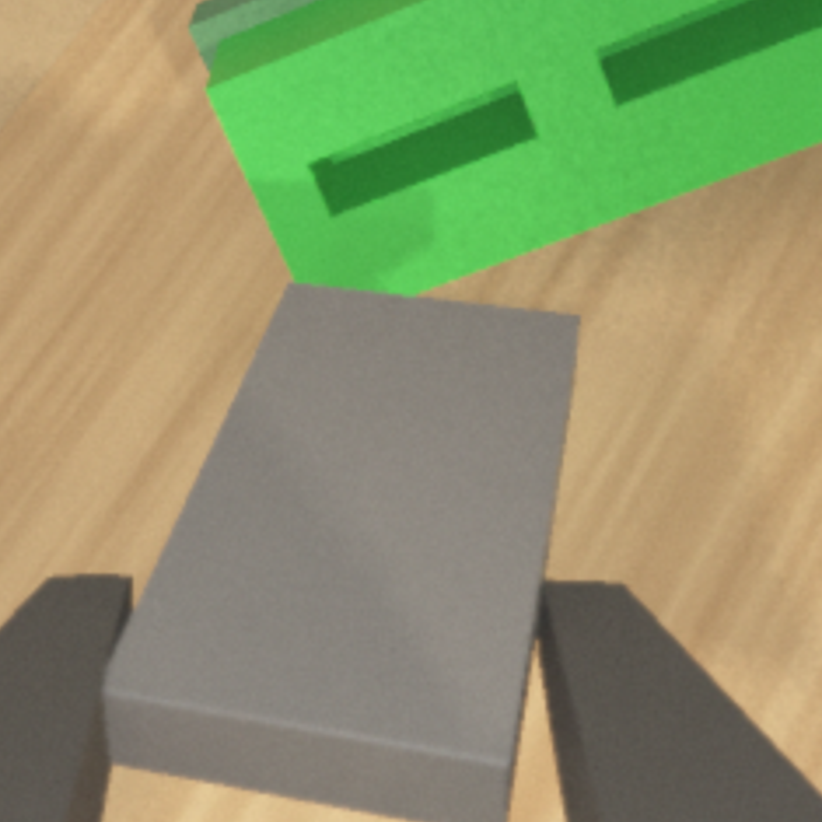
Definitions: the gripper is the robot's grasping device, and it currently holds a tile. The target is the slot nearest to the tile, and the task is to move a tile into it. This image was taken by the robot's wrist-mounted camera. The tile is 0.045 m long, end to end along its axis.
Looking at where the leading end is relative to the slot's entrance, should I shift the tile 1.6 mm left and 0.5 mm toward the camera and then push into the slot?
No. That move goes the wrong way. Tilt the tile's back end 14° right and 7° toward the camera, pivoting on its leading end. Twist it 23° counterclockwise, as seen from its back end. Move the tile 1.6 mm right and 0.5 mm toward the camera. Then guide it straight in.
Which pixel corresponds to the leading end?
[431, 329]
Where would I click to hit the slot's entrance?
[422, 151]
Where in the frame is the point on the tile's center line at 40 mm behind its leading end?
[319, 695]
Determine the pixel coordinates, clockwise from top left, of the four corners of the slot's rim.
[308, 164], [516, 82], [538, 137], [331, 217]
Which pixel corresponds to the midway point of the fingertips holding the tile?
[334, 605]
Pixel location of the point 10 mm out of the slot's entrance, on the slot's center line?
[427, 182]
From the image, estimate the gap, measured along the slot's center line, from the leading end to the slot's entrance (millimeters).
43.6 mm
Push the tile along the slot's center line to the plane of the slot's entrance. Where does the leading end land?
[409, 157]
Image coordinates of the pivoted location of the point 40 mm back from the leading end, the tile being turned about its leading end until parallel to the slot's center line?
[469, 627]
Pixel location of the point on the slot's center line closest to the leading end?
[449, 321]
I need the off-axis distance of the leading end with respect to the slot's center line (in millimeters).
1.6 mm
